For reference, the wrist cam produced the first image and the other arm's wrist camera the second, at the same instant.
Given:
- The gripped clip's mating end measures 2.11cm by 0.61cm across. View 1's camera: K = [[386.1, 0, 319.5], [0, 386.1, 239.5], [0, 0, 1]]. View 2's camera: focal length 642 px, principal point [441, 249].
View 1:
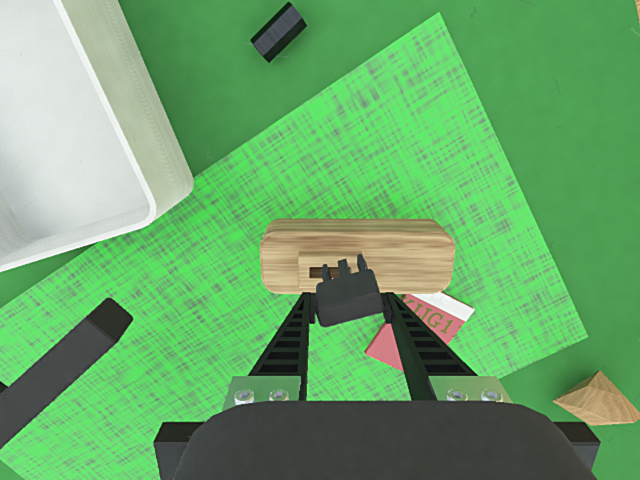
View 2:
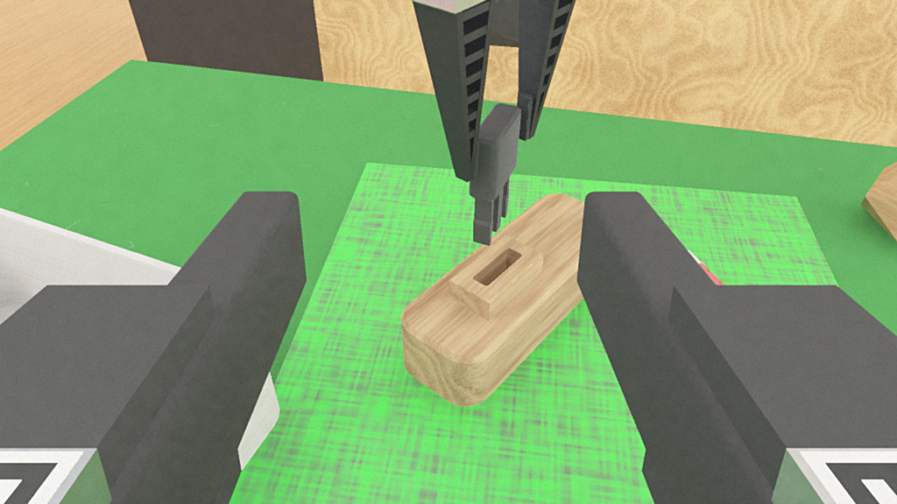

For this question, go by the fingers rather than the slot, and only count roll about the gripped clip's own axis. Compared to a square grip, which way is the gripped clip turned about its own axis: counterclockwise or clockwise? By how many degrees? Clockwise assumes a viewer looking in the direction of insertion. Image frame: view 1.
counterclockwise, 17 degrees

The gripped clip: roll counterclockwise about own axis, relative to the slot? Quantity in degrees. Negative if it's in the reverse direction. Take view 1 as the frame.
+17

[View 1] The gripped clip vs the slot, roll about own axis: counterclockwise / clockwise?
counterclockwise

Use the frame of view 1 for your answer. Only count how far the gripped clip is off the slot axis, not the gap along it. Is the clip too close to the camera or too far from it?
Too close
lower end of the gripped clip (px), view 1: [343, 264]
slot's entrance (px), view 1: [330, 272]
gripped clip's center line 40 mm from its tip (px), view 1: [349, 308]
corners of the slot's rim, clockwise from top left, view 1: [308, 266], [352, 266], [351, 278], [309, 278]
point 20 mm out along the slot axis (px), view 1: [331, 291]
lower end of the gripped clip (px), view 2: [490, 227]
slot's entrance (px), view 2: [498, 266]
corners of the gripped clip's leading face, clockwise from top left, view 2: [491, 210], [507, 214], [489, 246], [472, 241]
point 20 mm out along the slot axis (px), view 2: [501, 221]
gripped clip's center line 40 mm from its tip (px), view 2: [496, 128]
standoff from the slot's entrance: 9.3 mm
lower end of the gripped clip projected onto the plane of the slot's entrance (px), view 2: [489, 247]
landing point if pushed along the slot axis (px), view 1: [342, 257]
